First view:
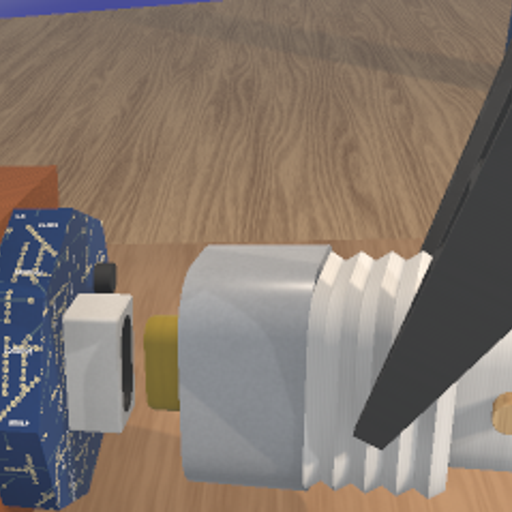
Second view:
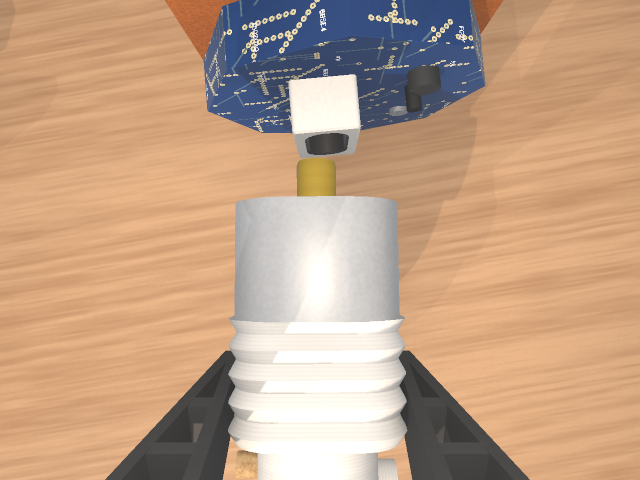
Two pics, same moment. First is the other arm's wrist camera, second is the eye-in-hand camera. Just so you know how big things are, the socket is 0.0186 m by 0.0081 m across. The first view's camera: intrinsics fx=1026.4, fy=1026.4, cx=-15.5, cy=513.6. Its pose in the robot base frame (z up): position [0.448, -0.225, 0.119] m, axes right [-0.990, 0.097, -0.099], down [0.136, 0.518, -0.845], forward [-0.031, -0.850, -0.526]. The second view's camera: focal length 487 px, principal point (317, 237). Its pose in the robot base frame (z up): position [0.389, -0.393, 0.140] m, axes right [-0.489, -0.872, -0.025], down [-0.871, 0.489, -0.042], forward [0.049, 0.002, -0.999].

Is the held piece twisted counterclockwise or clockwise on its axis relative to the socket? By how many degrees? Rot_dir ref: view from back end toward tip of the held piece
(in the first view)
clockwise, 2°

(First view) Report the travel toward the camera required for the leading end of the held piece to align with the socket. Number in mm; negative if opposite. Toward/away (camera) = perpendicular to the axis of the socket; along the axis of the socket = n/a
-3

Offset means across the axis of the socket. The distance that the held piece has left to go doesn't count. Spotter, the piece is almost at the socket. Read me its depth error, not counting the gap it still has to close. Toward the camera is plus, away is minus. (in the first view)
+3 mm

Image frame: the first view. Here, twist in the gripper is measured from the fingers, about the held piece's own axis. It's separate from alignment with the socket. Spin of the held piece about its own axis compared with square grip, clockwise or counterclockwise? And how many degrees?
0°

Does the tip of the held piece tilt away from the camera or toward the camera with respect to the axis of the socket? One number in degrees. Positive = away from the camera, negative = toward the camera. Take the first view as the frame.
5

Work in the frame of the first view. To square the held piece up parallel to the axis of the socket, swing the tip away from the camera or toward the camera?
toward

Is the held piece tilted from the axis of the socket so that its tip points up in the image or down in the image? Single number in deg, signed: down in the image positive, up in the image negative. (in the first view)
0
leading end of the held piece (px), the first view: (150, 363)
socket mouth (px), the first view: (127, 364)
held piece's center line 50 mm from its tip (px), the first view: (440, 374)
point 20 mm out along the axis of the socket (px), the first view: (233, 369)
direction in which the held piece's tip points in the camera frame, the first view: [-0.91, -0.10, 0.40]
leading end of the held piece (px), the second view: (316, 168)
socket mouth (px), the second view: (327, 145)
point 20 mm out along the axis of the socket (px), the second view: (335, 237)
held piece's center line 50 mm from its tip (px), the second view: (317, 410)
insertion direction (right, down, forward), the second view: [-0.08, -1.00, 0.04]
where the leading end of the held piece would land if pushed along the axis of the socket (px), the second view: (314, 144)
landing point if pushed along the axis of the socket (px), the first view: (123, 361)

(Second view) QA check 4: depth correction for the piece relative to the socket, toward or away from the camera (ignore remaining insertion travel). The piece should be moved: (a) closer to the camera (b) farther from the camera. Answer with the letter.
b

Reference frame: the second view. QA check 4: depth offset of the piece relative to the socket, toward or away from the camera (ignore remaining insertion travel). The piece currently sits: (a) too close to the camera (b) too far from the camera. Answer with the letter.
a
